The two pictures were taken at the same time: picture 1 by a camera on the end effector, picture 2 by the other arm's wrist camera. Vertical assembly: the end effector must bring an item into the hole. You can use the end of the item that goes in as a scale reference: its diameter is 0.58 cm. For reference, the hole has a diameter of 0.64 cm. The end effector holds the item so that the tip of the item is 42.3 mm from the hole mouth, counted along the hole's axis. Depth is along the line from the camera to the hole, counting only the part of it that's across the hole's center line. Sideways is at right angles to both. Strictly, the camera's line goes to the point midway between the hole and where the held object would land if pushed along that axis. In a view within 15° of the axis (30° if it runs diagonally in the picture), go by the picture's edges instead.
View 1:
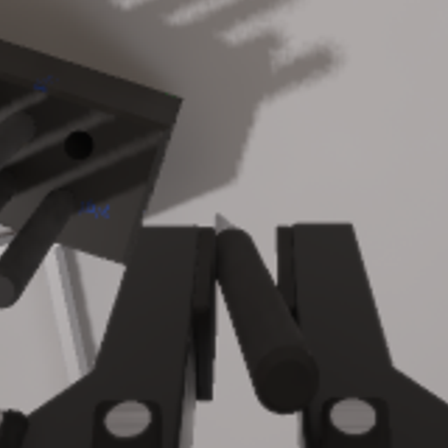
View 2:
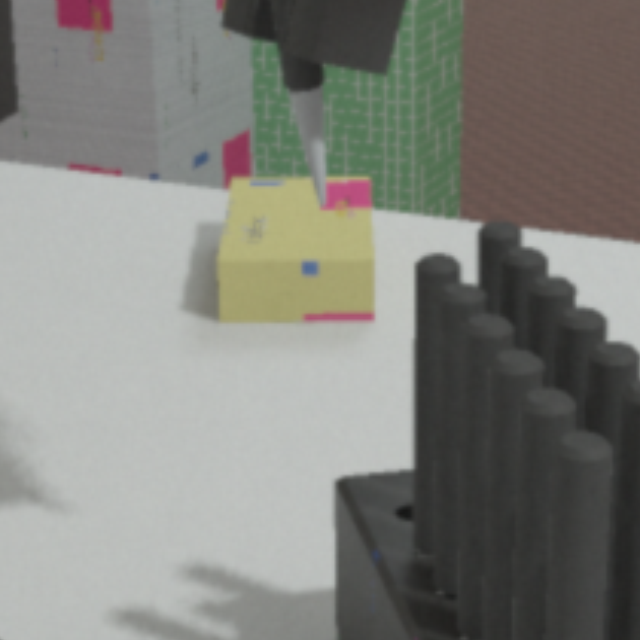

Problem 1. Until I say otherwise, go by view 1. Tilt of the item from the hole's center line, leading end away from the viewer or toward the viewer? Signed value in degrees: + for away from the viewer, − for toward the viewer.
7

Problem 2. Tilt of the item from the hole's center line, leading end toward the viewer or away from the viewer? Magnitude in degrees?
Away, 7°

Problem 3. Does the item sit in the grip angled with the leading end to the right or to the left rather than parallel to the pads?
Left

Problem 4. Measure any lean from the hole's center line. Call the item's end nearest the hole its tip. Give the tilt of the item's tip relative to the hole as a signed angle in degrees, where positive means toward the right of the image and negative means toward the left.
-6°

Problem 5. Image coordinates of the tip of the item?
[218, 216]

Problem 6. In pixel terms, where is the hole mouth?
[78, 145]

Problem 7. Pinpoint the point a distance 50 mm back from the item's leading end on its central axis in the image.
[263, 325]

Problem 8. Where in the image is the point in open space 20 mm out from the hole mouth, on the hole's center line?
[58, 170]

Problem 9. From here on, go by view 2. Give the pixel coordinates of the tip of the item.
[322, 205]

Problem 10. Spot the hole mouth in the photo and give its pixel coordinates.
[414, 513]

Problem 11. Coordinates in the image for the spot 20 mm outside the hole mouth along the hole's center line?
[415, 397]

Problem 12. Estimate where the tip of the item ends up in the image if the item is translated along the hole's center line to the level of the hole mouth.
[326, 441]

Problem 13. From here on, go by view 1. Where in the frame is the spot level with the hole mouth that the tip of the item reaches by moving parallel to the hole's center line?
[227, 153]
